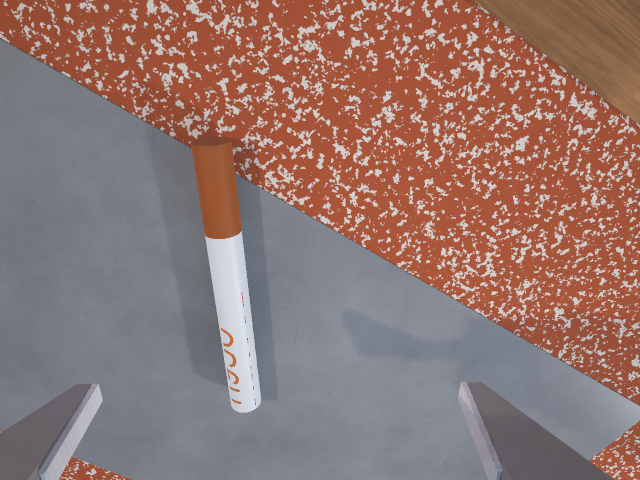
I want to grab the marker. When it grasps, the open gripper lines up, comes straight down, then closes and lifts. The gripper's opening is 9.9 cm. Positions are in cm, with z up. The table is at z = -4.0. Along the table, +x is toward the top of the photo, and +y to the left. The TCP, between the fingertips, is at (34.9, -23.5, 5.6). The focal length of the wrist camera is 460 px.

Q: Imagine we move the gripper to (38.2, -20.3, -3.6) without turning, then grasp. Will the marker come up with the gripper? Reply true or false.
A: true

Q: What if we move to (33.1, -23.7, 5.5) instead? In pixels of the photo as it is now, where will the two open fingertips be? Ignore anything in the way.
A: (122, 436) and (457, 434)

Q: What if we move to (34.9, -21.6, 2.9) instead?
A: (79, 330) and (379, 329)
